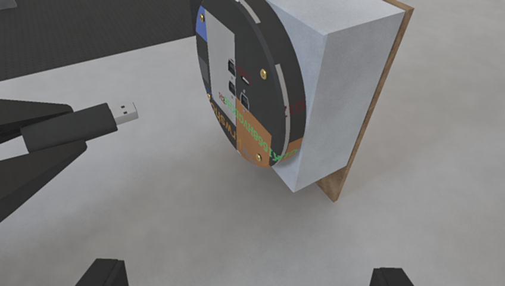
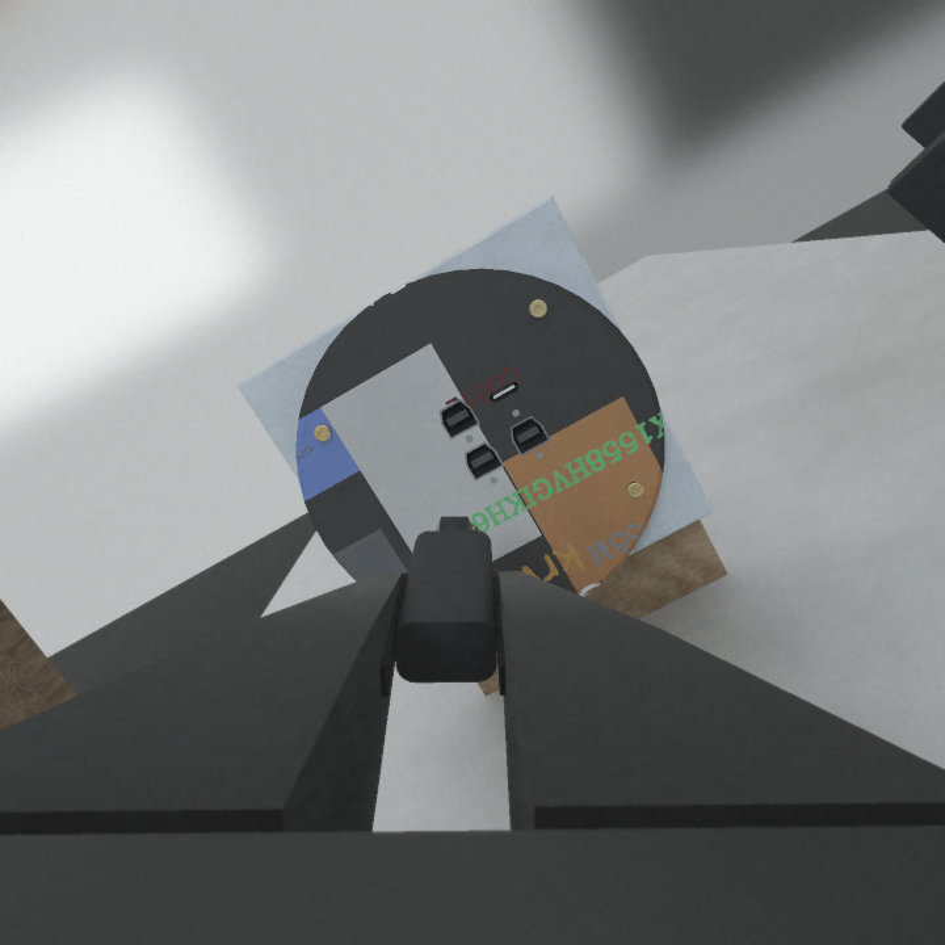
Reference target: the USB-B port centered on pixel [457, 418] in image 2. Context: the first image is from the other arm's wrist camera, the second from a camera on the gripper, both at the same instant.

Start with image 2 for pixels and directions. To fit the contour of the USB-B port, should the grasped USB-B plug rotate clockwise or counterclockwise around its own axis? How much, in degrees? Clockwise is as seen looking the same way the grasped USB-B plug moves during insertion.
counterclockwise, 28.9°

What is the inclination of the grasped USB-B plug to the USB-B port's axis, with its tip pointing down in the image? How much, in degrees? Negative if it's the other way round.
0.0

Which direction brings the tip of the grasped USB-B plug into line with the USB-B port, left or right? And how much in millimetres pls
left, 0.6 mm

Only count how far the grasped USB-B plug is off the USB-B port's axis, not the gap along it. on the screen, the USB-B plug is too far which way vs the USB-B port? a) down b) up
a

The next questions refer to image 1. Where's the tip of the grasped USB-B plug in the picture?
(135, 109)

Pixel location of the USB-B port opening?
(231, 67)

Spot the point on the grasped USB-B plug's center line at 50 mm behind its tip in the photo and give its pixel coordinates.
(31, 142)

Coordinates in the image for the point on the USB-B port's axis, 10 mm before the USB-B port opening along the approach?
(215, 72)

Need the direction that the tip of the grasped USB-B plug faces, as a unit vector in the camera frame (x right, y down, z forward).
[0.86, -0.35, 0.37]

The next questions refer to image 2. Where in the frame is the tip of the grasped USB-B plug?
(454, 532)

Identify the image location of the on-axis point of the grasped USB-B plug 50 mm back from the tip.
(446, 647)

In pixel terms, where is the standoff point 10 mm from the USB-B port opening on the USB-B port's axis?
(456, 425)

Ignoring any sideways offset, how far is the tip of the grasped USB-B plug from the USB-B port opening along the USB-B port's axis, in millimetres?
55.7 mm

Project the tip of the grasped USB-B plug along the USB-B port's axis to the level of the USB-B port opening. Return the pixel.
(459, 466)

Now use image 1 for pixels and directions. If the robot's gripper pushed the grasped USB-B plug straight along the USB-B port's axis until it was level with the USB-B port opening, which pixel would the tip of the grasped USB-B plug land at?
(226, 80)
